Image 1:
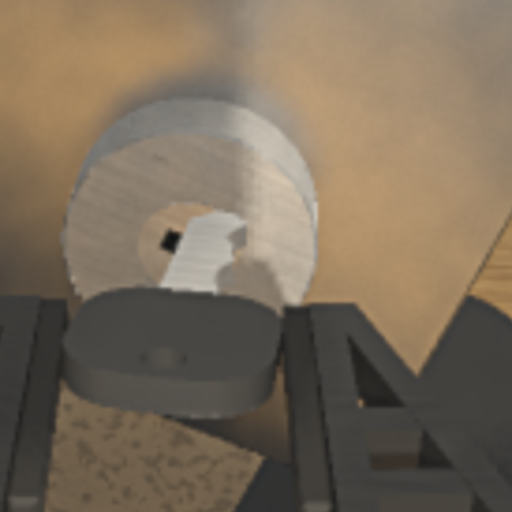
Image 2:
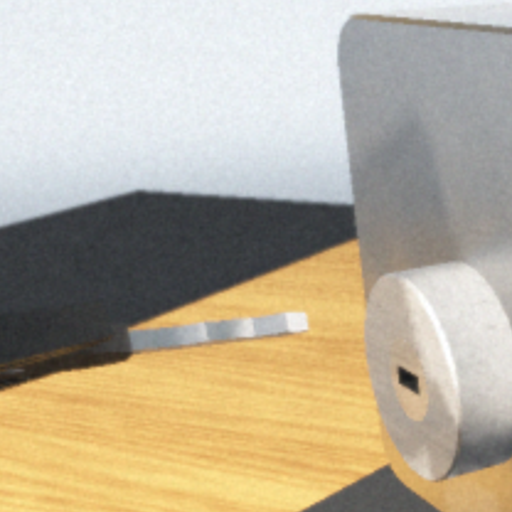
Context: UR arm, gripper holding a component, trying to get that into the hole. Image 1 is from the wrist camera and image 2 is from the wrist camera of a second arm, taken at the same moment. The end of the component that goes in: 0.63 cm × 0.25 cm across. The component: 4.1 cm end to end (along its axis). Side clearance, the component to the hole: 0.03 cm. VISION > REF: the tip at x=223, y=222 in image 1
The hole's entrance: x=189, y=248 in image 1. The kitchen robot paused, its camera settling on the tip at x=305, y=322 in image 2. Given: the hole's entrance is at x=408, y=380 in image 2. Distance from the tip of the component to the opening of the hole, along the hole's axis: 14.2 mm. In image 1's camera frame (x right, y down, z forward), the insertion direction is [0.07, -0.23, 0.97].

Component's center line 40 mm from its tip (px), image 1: x=157, y=389
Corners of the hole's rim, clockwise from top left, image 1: x=167, y=227, x=220, y=249, x=210, y=269, x=158, y=247
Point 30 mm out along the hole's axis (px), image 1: x=169, y=380
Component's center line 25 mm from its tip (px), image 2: x=110, y=345
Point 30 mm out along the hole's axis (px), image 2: x=205, y=427
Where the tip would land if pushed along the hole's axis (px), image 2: x=400, y=303
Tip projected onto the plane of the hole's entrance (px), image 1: x=228, y=170

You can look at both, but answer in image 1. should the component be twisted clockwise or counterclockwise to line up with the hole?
clockwise

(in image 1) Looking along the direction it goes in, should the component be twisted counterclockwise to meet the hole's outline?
No.

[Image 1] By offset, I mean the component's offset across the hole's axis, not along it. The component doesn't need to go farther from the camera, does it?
Yes, it does.

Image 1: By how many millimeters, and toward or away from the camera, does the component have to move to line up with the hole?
11 mm away from the camera.

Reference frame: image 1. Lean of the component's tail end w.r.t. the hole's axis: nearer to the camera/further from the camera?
Nearer

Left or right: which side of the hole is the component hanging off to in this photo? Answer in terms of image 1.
right

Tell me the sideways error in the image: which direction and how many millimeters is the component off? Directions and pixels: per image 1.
Right, 3 mm

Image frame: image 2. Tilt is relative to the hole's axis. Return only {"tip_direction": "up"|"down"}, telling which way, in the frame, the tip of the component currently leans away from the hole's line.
{"tip_direction": "down"}

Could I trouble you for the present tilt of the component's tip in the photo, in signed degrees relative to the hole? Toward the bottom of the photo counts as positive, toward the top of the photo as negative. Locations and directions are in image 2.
+4.6°
